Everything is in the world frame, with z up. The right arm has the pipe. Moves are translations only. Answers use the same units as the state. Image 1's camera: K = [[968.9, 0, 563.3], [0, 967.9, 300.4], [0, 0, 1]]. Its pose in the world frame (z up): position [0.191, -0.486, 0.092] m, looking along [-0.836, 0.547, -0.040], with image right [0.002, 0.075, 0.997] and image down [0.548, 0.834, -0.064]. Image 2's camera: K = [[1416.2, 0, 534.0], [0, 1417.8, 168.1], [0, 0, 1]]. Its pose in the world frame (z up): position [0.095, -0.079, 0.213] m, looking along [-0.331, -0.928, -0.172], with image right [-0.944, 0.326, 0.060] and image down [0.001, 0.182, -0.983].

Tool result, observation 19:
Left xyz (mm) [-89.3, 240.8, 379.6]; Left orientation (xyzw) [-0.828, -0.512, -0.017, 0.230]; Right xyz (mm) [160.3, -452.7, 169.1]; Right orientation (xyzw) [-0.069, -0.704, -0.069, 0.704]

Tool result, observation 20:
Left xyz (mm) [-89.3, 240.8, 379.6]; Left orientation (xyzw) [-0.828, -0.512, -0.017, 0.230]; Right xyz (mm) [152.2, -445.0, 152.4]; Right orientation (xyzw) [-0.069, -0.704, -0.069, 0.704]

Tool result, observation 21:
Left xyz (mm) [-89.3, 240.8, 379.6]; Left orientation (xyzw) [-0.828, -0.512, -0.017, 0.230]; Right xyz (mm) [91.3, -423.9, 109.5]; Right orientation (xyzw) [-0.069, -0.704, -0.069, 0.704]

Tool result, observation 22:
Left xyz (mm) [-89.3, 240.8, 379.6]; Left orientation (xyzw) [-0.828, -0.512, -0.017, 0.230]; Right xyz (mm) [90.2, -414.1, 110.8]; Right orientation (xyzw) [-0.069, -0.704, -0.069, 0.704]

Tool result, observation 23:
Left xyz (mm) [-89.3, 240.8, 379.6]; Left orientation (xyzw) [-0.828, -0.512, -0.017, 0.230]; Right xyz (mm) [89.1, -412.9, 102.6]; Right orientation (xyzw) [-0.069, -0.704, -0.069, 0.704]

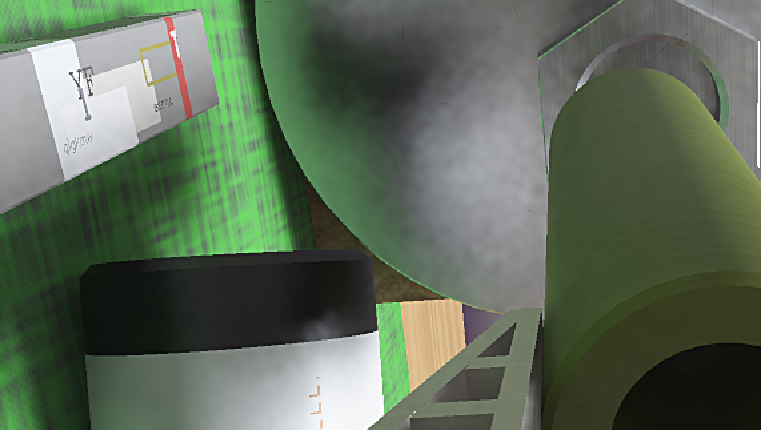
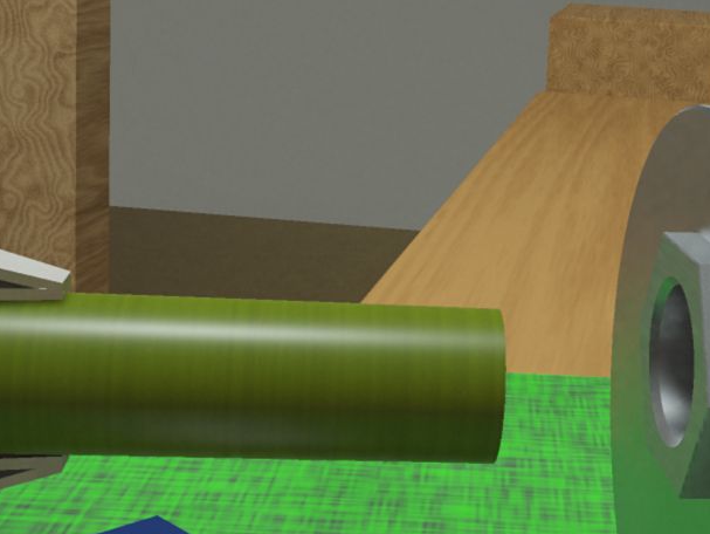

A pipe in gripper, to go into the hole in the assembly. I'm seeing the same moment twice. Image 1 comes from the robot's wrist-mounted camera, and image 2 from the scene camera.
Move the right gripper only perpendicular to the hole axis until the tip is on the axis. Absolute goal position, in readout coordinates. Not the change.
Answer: [89.4, -411.2, 109.6]
